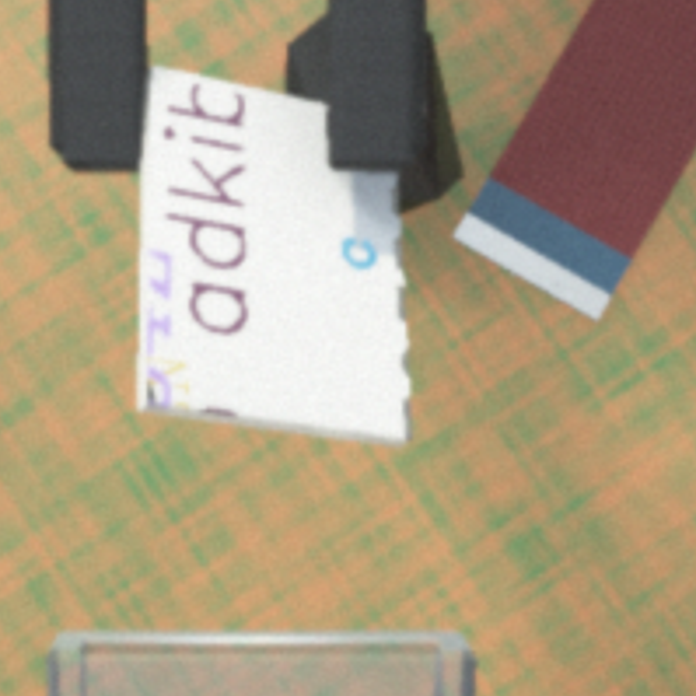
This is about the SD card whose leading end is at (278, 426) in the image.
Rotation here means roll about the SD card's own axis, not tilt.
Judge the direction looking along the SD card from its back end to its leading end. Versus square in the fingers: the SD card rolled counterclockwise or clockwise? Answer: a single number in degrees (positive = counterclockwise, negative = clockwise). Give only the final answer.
22

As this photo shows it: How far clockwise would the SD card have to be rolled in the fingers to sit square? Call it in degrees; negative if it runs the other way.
-22

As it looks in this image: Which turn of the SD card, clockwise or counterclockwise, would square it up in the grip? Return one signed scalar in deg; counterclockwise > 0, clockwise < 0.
22
